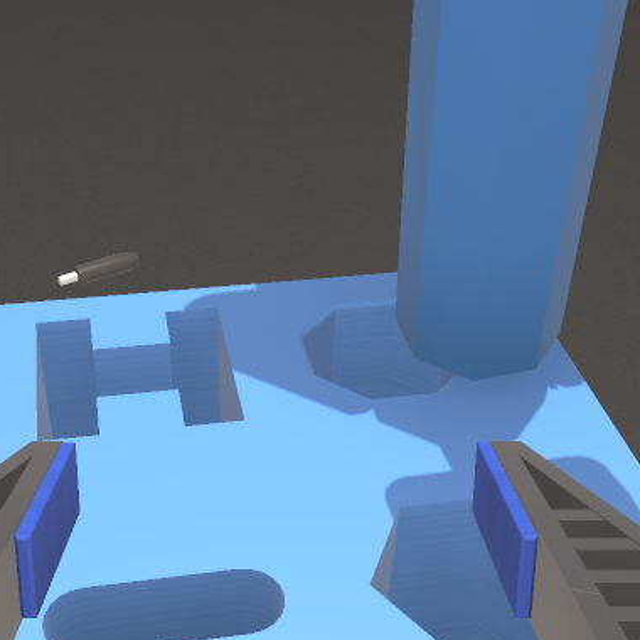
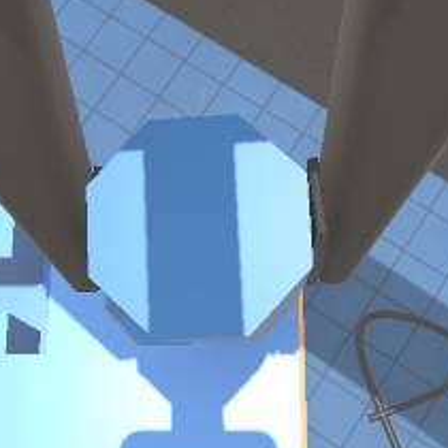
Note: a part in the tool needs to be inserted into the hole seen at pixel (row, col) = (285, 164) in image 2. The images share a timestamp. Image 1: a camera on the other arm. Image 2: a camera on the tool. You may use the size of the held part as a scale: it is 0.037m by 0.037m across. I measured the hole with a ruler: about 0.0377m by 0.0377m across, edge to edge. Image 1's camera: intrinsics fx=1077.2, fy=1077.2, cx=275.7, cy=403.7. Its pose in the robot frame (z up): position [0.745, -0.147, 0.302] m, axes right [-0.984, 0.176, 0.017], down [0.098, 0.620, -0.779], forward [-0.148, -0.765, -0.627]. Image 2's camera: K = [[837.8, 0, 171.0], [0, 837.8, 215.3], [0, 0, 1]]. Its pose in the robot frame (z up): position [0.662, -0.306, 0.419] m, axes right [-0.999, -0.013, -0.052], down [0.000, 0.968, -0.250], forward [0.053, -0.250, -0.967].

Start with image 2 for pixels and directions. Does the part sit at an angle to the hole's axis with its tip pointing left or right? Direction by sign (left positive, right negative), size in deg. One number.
-4
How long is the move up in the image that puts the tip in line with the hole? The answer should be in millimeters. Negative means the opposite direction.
+0.5
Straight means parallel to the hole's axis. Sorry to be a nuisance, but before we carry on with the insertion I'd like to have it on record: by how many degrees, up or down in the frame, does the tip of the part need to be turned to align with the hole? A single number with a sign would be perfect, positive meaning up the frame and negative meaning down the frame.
-6°
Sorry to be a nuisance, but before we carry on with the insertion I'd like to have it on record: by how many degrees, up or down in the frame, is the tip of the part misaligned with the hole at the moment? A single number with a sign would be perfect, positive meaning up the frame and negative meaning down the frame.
+6°
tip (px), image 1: (476,324)
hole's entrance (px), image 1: (383,345)
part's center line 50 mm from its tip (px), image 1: (499,146)
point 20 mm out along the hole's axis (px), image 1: (390,276)
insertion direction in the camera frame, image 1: [-0.02, 0.78, 0.63]
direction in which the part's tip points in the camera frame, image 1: [0.03, 0.70, 0.71]
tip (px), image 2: (235,283)
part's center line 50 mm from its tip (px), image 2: (226,269)
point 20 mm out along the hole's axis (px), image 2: (160,273)
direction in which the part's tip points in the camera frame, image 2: [0.12, 0.15, 0.98]
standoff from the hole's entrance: 4.0 mm
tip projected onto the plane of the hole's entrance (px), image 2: (235,285)
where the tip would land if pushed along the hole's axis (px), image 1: (474,337)
